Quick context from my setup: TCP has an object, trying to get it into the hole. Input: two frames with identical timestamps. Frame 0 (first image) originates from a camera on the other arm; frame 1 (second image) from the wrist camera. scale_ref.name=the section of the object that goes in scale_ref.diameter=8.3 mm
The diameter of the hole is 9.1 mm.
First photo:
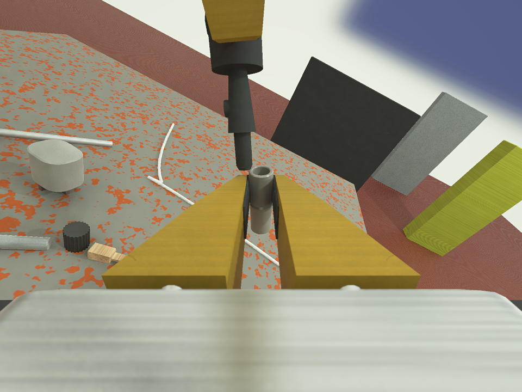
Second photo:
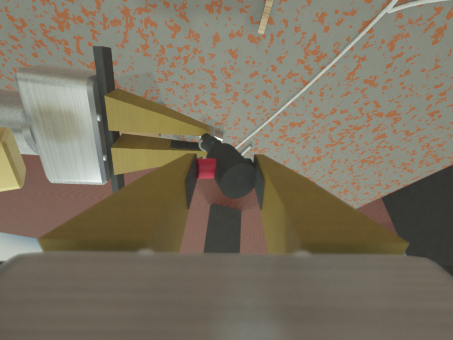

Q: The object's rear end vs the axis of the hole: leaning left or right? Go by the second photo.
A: right
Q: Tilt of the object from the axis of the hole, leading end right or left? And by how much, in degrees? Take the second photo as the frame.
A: 19° left
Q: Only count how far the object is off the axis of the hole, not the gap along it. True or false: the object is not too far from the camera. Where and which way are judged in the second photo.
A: True
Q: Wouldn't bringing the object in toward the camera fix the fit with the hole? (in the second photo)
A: No
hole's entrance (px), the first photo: (260, 170)
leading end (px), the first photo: (244, 169)
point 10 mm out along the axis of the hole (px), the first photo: (260, 152)
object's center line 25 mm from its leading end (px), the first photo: (241, 118)
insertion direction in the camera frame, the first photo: [0.00, 0.81, 0.59]
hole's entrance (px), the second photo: (205, 145)
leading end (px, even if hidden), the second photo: (205, 136)
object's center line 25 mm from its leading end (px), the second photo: (213, 147)
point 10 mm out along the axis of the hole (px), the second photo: (204, 149)
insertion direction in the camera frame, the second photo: [0.00, -0.49, 0.87]
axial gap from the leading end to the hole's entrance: 0.12 cm
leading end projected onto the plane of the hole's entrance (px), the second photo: (205, 136)
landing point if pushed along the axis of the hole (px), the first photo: (244, 171)
